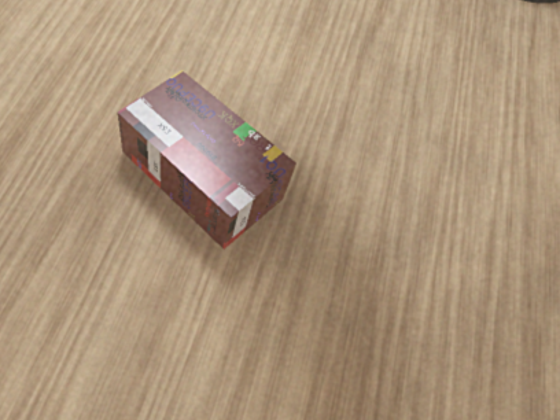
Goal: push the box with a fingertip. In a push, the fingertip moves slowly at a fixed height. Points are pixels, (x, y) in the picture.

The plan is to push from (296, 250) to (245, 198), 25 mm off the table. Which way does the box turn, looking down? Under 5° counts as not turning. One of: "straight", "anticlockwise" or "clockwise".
straight
